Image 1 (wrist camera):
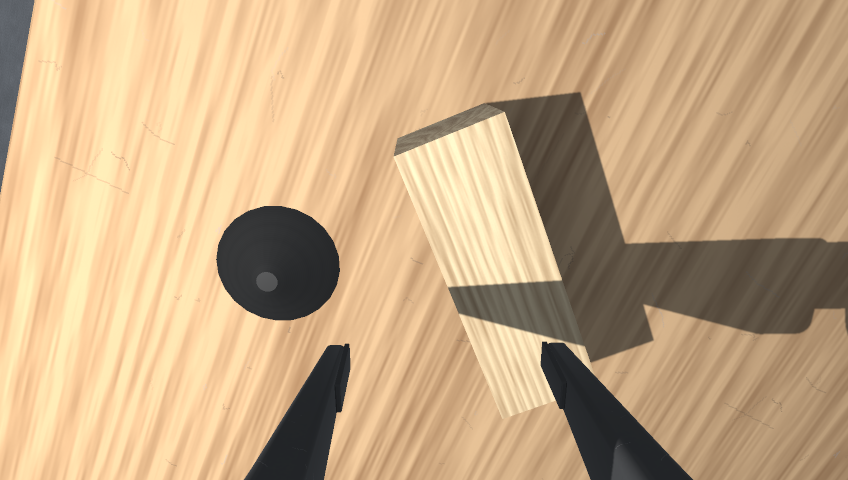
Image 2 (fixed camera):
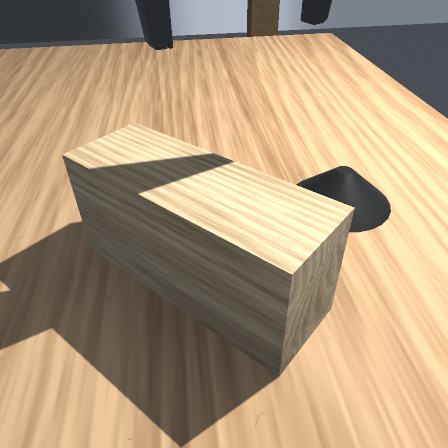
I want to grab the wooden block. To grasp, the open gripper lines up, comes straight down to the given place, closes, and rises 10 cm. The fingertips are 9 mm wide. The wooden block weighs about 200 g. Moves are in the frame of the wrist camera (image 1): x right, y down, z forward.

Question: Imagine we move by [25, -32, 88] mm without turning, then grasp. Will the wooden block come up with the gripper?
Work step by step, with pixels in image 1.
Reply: Open fingertips: [428, 248] and [553, 247]
Their height above the table: 19 mm
Way in: clear.
The fingers overlap it by 40 mm from their tips.
Width at the pads: 50 mm
Once gripped, the pads press on it about 20° from head-on.
Weight: about 200 g
Center of mass: [493, 255], 2 mm horizontally from the middle of where it's gripped
The pads can hold that.
Answer: Yes

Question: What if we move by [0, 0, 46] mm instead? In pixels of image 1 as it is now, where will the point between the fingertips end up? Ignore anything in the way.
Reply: [441, 329]

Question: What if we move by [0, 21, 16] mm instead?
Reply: [444, 405]

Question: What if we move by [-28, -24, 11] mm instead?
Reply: [360, 276]

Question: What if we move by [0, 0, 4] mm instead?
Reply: [445, 351]
